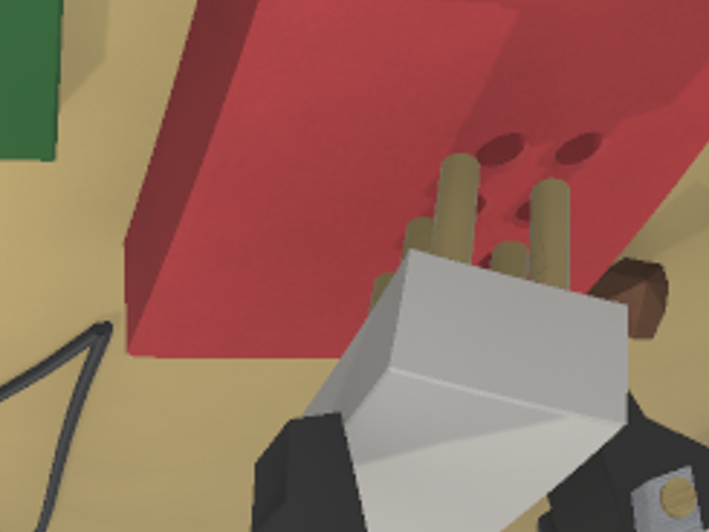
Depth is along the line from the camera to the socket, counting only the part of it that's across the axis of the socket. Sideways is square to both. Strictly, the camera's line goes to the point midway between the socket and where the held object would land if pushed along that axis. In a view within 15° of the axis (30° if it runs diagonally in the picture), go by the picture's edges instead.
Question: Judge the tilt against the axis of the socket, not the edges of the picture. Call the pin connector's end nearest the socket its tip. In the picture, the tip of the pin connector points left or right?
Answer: right
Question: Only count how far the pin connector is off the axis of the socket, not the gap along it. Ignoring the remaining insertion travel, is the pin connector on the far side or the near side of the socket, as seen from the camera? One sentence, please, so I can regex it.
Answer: It is on the near side.
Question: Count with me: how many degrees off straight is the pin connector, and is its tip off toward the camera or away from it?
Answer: 13.1 degrees, away from the camera.
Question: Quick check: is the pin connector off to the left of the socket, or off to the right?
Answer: It's off to the left.
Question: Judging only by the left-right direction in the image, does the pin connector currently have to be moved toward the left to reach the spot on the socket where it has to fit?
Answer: No
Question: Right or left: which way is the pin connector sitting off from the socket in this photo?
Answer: left
